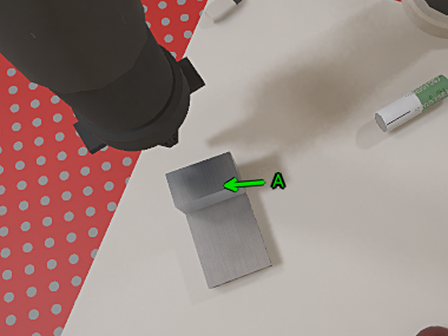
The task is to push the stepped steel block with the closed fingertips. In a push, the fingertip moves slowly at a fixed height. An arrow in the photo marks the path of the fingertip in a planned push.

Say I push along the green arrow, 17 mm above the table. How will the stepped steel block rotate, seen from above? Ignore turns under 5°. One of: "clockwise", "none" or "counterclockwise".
counterclockwise
